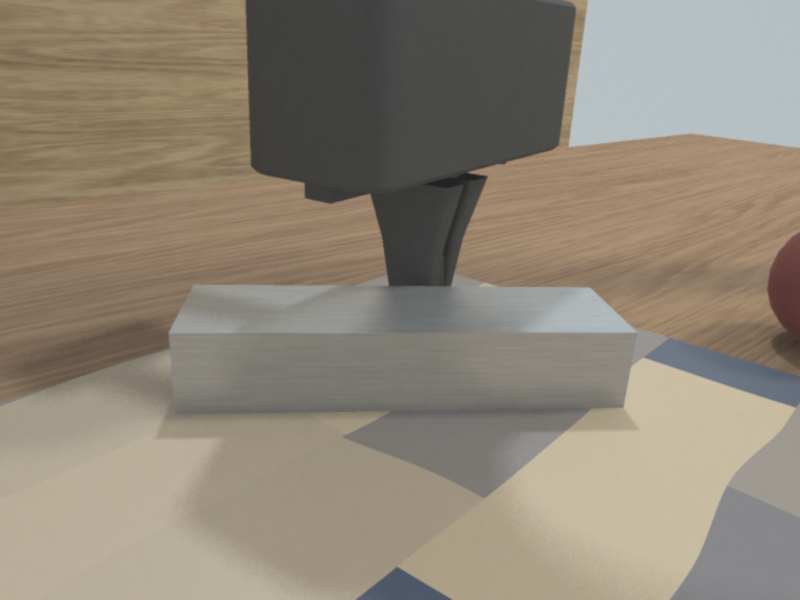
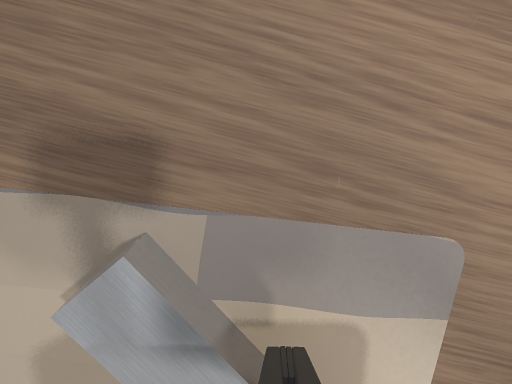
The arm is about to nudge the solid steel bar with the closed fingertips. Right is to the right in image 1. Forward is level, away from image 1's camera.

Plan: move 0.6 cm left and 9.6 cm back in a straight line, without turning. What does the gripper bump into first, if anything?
The solid steel bar
